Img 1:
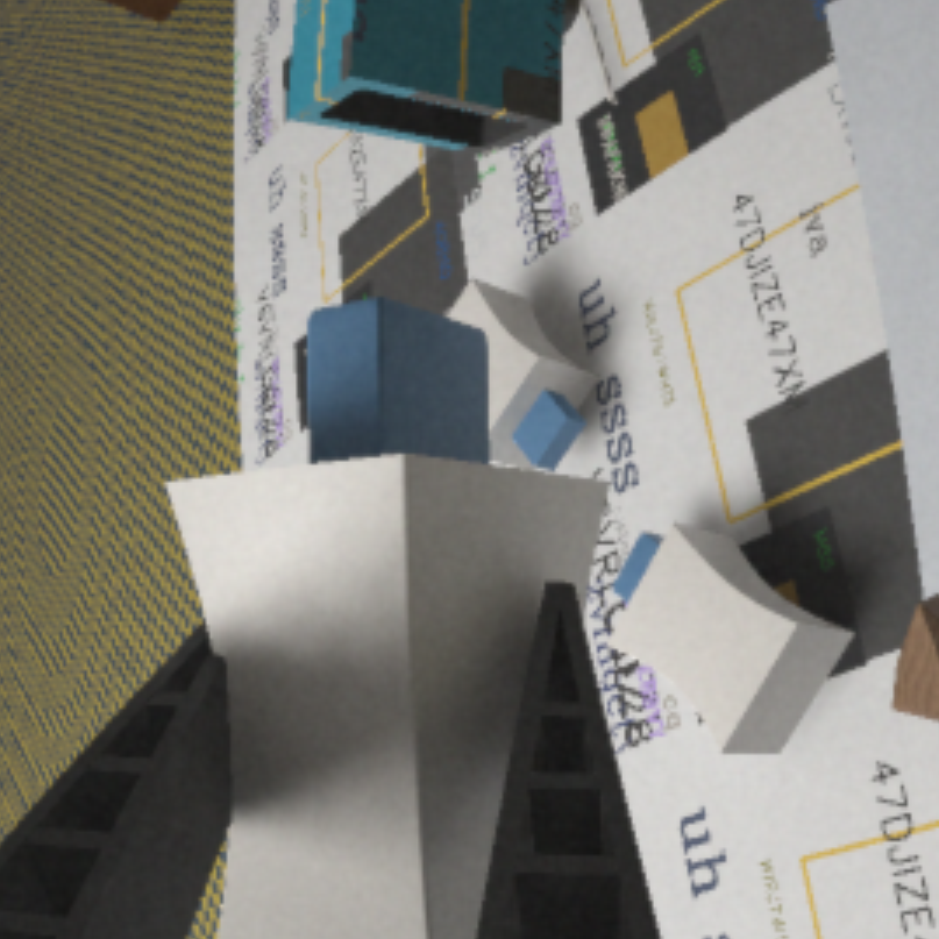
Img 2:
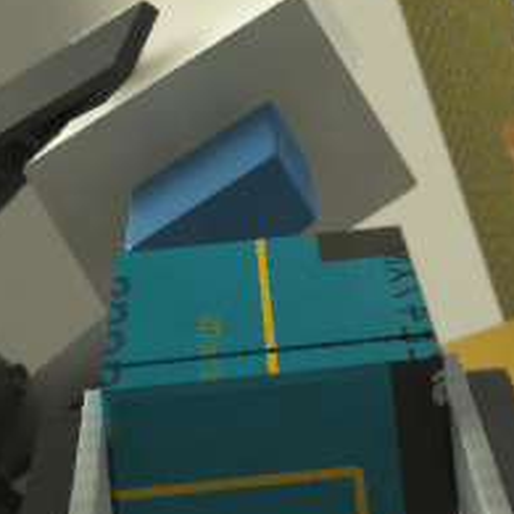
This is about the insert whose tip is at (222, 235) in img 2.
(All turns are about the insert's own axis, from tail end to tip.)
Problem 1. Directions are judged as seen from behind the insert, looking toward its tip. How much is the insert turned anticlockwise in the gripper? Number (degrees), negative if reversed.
+20.7
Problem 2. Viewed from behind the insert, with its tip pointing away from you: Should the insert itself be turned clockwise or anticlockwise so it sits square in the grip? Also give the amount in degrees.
20.7 degrees clockwise
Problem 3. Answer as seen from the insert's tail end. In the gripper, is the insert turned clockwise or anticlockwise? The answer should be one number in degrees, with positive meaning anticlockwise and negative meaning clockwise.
+20.7
